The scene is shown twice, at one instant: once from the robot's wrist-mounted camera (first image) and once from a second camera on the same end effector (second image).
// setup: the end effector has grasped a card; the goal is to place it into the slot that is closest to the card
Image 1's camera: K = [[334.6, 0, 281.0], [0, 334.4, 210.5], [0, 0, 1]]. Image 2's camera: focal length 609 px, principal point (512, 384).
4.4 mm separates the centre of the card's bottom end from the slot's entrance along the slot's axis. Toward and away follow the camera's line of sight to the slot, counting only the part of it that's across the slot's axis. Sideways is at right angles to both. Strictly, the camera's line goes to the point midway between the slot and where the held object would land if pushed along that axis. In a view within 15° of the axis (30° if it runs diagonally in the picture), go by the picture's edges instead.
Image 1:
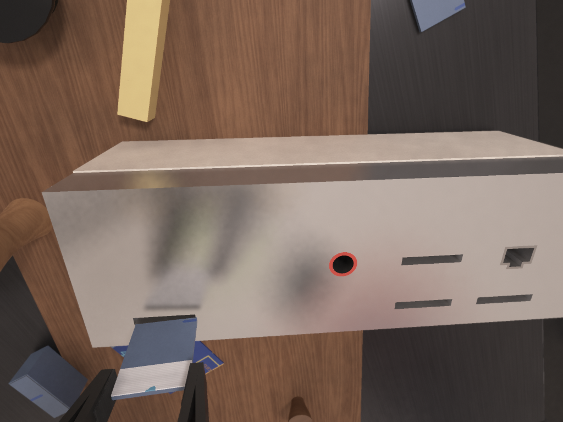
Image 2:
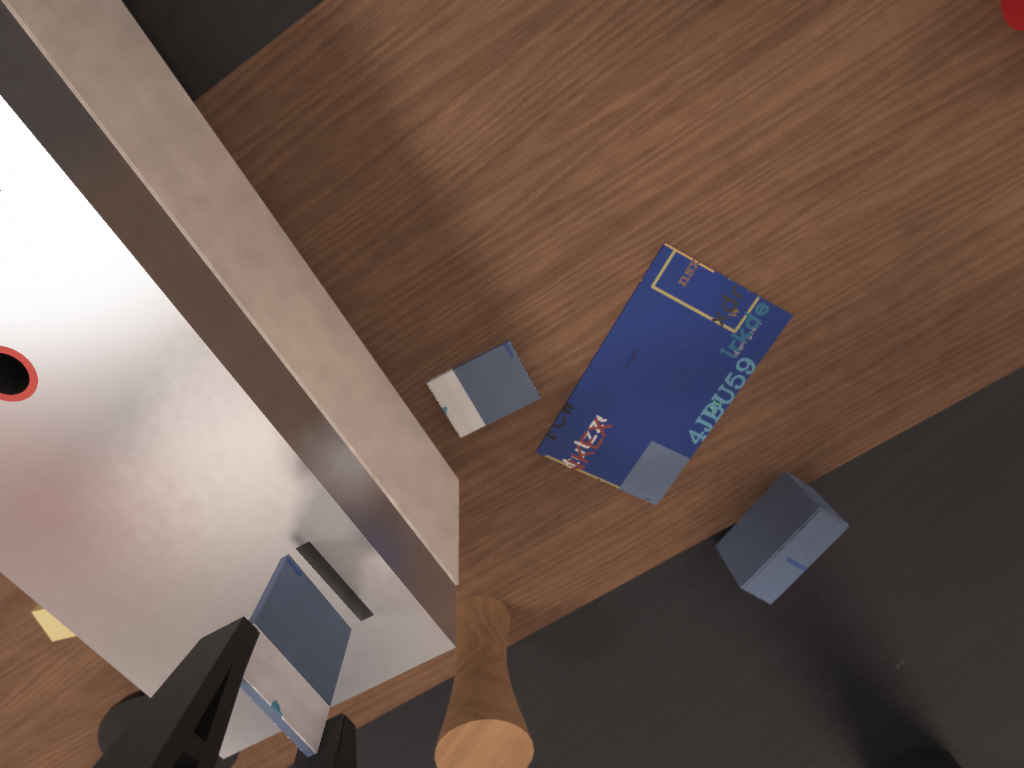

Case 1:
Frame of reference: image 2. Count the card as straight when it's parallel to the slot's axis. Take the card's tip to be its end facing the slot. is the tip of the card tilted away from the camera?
yes

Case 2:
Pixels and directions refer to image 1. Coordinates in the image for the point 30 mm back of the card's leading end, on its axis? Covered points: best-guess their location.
(152, 387)

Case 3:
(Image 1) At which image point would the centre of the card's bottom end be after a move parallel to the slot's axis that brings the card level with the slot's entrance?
(169, 314)

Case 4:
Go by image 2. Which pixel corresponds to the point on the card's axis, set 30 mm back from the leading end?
(275, 704)

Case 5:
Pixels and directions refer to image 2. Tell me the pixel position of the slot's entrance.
(336, 582)

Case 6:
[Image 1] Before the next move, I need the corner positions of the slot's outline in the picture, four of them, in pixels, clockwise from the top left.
(132, 318), (195, 314), (196, 321), (134, 325)

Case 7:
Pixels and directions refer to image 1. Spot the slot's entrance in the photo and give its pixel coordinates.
(164, 319)

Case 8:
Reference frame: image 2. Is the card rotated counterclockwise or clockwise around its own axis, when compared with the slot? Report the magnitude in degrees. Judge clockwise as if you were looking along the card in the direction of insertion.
Counterclockwise, 0.5°

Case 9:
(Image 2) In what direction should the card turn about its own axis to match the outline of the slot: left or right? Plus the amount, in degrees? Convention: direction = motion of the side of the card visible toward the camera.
Right, 0.5°

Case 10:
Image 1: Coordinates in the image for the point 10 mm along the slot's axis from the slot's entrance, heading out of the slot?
(158, 337)

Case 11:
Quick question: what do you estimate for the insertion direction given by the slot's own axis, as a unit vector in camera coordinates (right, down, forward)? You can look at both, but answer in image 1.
[-0.07, -0.41, 0.91]

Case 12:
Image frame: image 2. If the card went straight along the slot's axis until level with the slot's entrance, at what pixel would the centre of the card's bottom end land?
(321, 580)

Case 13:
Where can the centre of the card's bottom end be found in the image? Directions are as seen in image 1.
(167, 322)

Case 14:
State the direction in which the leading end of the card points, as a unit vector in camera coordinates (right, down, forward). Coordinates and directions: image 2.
[-0.05, -0.33, 0.94]

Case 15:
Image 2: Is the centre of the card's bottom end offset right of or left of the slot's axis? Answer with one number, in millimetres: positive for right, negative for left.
-3.3

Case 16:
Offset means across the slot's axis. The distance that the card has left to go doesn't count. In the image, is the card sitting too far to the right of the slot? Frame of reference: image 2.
No

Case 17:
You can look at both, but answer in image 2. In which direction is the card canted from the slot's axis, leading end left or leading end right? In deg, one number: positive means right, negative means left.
2.9

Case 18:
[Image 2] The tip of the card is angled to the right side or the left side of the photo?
It is angled to the right side.

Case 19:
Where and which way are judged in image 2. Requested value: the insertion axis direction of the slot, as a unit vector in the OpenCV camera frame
[-0.08, -0.39, 0.92]

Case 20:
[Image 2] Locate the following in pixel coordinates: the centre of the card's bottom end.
(317, 594)

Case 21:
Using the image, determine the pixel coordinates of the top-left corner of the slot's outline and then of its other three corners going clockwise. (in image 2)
(295, 548), (309, 541), (374, 614), (360, 621)

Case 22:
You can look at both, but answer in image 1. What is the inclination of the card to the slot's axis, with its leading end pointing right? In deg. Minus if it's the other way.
-4.0

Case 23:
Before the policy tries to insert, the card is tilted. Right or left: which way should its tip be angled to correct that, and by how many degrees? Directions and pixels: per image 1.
Right, 4.0 degrees
